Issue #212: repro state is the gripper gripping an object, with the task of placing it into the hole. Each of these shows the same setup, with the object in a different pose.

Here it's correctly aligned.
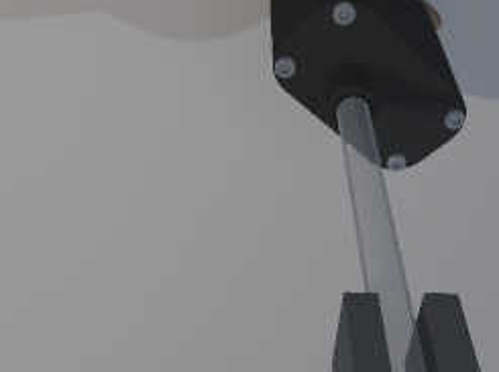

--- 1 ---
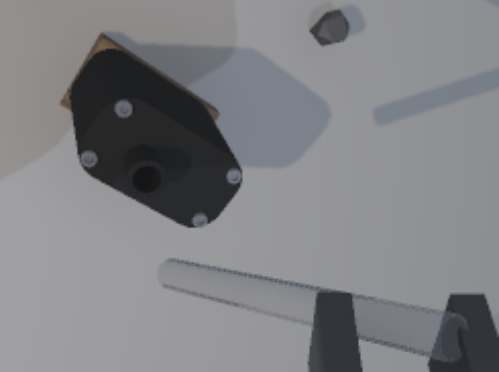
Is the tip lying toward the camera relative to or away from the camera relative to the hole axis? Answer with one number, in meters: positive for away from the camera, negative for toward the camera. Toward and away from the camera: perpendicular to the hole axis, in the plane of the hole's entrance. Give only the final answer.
0.0010

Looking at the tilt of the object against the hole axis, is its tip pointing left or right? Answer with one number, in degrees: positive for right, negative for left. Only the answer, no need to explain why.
-28
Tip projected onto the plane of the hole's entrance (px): [142, 183]
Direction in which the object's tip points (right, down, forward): [-0.61, -0.08, 0.79]

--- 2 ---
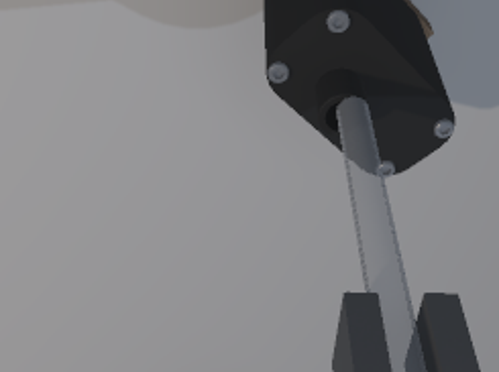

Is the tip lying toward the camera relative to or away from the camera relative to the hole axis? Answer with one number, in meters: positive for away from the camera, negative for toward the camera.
-0.0020

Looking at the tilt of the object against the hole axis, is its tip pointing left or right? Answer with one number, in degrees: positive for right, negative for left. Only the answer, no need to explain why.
0
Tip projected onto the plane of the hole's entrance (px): [352, 108]
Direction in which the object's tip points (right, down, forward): [0.00, -0.69, 0.72]

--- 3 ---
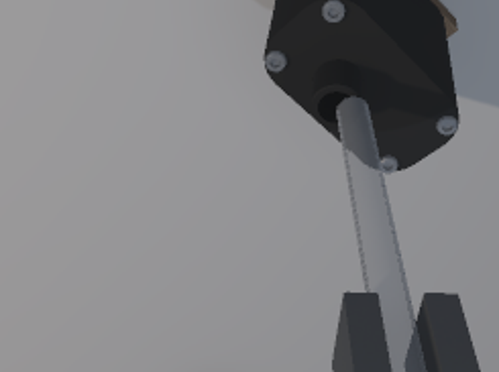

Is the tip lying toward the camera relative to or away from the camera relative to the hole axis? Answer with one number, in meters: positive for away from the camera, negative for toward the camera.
0.0003

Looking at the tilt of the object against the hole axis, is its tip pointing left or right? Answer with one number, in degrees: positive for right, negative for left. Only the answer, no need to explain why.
-7
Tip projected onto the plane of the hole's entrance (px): [352, 109]
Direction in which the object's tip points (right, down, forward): [0.00, -0.69, 0.72]

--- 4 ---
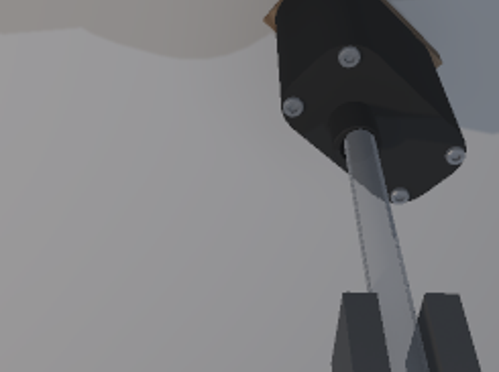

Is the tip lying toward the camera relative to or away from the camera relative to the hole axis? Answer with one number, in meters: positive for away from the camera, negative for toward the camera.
-0.0022

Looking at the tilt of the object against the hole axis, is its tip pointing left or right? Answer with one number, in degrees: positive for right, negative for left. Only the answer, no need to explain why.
0
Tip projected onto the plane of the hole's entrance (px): [359, 140]
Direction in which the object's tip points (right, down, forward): [0.03, -0.58, 0.81]
